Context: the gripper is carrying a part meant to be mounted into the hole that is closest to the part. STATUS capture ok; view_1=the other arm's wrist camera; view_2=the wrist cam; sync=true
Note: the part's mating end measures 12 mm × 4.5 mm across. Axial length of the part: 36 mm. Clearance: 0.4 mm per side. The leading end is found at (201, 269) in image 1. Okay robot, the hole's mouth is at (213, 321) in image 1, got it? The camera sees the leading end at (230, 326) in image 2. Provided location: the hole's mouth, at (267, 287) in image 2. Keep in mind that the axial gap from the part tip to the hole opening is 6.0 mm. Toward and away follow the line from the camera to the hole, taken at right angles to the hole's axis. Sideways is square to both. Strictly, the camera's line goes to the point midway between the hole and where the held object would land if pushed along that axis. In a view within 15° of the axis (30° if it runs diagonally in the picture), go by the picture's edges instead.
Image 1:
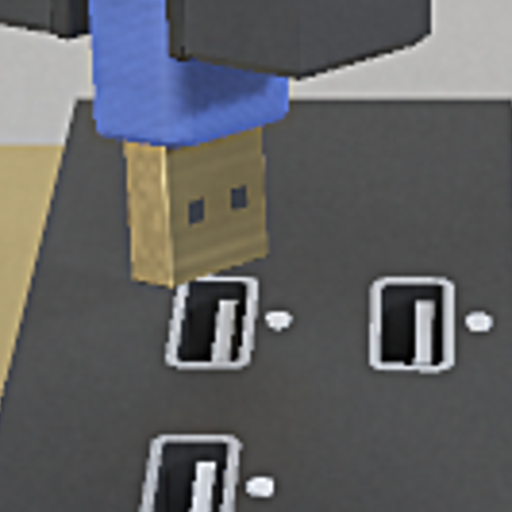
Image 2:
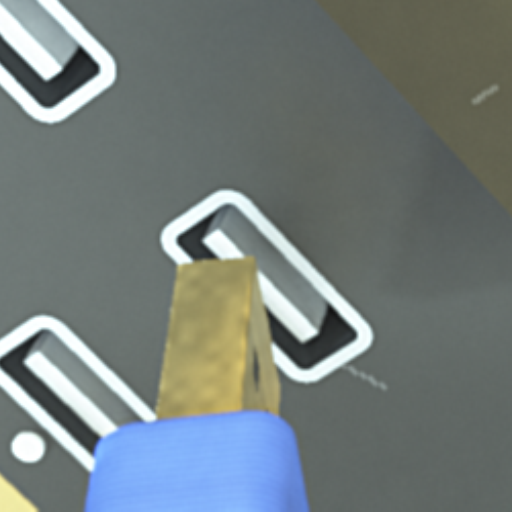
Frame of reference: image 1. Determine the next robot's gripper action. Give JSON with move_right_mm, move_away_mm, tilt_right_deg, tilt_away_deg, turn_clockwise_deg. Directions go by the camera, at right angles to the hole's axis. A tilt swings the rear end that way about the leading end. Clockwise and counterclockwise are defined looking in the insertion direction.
{"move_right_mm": 0.8, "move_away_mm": 1.5, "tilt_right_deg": 0, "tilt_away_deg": -15, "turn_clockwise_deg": -37}
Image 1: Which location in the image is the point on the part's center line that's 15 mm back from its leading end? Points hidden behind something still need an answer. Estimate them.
(191, 90)
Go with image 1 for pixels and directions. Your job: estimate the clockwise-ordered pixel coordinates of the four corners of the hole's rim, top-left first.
(188, 281), (249, 282), (239, 363), (175, 362)
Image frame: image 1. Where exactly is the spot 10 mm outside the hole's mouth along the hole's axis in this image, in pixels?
(207, 216)
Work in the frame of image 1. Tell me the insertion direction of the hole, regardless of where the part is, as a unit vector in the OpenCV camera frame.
[0.07, 0.93, 0.36]
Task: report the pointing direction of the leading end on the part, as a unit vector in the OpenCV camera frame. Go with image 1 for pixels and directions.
[0.06, 0.99, 0.10]
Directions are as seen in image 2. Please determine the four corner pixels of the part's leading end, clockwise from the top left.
(177, 260), (255, 252), (280, 388), (207, 396)
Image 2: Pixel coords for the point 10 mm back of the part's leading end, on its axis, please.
(215, 469)
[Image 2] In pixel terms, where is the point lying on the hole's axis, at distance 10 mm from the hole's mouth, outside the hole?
(221, 395)
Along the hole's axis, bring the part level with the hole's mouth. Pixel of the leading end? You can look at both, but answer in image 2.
(257, 265)
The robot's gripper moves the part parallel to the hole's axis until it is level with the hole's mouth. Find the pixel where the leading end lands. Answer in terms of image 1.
(204, 331)
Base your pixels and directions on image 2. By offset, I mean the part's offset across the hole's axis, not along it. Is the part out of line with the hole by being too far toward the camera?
Yes
